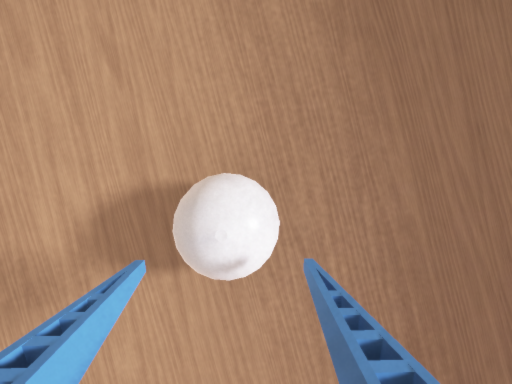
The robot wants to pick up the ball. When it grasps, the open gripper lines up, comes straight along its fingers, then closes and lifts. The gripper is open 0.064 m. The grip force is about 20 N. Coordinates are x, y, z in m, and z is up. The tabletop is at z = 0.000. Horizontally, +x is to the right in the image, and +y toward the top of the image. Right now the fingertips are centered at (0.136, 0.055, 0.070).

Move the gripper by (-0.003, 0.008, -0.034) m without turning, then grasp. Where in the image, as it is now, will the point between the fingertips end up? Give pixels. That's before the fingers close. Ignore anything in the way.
(226, 229)

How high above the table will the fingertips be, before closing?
0.037 m

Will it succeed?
Yes.

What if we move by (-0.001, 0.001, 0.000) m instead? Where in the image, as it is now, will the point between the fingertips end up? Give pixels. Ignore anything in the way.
(221, 262)

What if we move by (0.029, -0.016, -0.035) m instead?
(284, 272)

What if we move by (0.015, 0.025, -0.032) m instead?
(259, 200)
